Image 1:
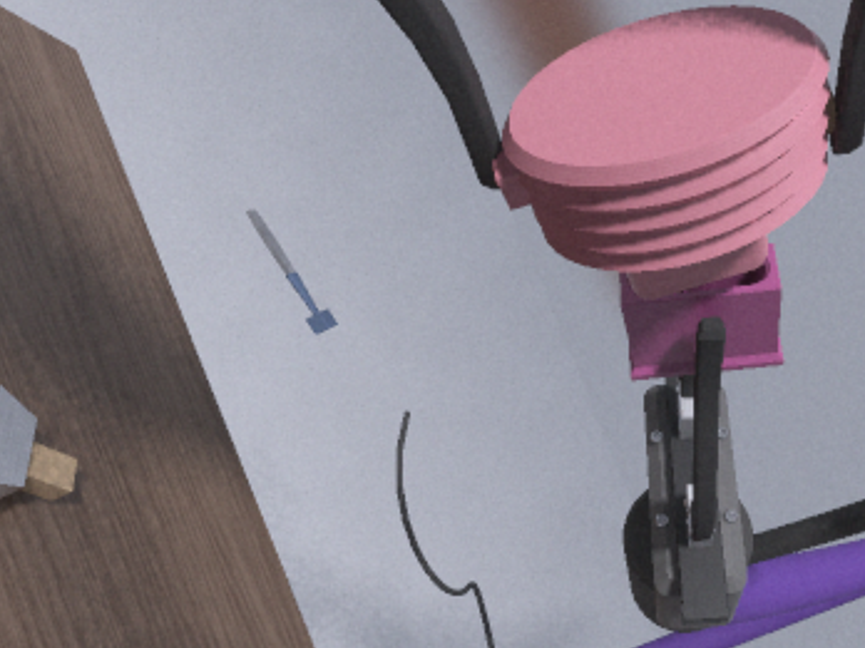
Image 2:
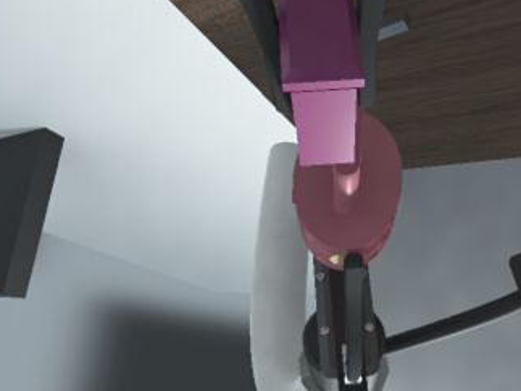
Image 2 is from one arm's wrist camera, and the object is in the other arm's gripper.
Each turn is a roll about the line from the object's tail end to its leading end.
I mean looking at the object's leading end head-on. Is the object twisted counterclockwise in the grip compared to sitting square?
No

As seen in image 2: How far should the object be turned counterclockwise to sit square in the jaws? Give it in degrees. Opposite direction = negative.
9
